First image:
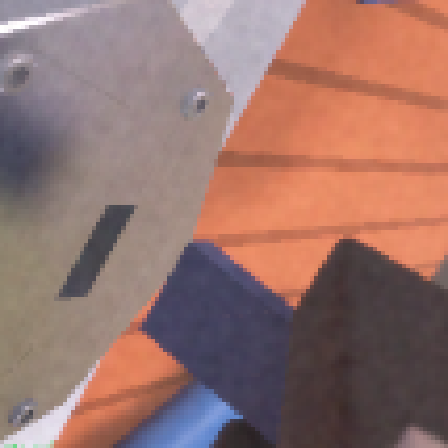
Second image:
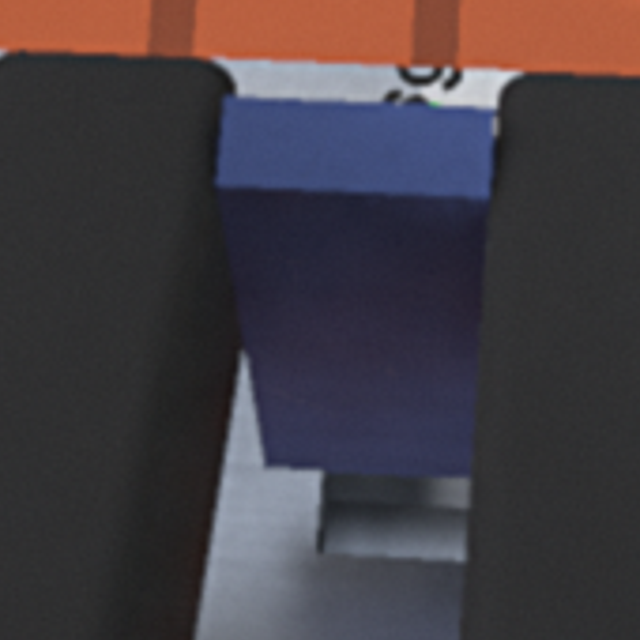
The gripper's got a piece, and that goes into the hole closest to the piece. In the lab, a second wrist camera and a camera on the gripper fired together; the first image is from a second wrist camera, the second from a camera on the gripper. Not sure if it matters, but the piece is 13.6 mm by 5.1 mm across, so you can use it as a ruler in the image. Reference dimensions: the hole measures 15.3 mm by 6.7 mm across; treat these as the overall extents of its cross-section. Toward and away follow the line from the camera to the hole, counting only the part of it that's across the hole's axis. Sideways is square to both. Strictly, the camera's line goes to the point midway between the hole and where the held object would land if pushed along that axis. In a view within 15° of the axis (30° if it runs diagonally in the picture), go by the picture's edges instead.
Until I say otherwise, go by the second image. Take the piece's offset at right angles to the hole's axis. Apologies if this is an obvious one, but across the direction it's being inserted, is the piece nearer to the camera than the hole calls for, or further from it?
further
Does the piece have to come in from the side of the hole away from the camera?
Yes
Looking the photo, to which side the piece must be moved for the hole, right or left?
Right
